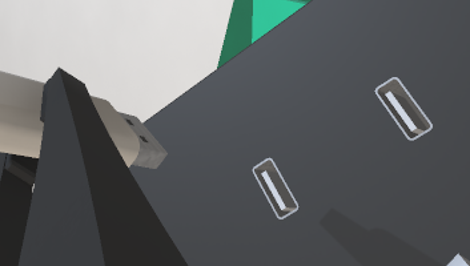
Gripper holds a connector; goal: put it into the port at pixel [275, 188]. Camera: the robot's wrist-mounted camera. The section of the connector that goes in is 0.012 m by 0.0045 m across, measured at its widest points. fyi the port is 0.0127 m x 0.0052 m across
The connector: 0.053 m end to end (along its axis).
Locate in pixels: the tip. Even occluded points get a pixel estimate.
[146, 142]
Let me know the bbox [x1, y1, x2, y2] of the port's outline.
[253, 158, 297, 218]
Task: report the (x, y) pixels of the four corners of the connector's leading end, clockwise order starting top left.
[136, 116], [168, 153], [156, 169], [124, 131]
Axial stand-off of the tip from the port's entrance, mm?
36.6 mm
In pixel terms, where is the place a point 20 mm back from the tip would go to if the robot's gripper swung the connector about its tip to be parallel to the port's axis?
[89, 131]
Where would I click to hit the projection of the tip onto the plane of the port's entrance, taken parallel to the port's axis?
[226, 157]
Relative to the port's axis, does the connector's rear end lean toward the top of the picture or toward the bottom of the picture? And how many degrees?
1° up
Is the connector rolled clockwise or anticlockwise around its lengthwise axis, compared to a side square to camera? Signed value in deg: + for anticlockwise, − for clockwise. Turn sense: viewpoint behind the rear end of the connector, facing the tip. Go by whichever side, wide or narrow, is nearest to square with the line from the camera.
-32
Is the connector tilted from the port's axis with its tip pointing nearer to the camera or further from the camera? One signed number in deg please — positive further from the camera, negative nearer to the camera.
-2
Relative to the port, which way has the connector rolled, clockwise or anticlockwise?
anticlockwise
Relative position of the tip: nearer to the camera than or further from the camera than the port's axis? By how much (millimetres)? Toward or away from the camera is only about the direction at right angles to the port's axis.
13.3 mm further
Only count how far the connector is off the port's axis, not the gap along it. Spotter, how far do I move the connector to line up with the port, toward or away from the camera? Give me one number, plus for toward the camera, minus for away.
+13.3 mm
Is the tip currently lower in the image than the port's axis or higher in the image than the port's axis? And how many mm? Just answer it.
5.4 mm higher
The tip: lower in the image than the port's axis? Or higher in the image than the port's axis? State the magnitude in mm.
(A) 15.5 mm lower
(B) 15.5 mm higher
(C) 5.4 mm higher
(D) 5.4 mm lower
C
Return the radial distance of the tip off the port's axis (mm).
14.4
